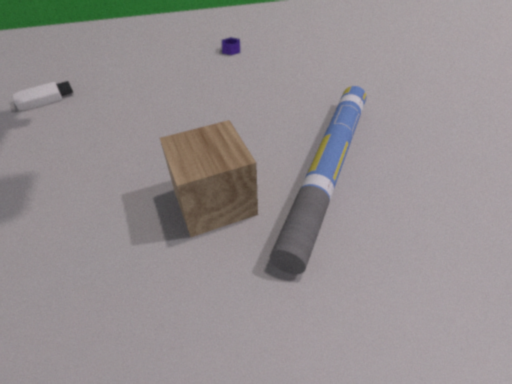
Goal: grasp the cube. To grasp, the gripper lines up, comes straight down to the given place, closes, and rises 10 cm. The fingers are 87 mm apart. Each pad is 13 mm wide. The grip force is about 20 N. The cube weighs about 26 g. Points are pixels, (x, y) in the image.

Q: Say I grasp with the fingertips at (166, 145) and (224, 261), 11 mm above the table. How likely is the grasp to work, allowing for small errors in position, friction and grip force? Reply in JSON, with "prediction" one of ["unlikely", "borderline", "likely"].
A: {"prediction": "likely"}
